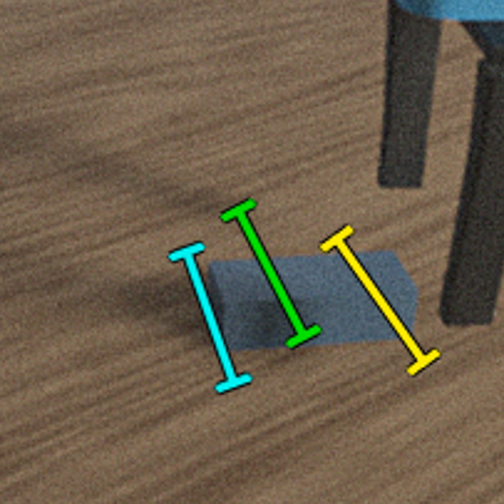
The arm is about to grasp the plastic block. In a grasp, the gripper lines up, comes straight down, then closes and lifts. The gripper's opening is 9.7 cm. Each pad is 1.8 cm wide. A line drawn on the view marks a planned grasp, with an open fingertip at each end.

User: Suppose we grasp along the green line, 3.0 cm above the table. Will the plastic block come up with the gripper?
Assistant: No.
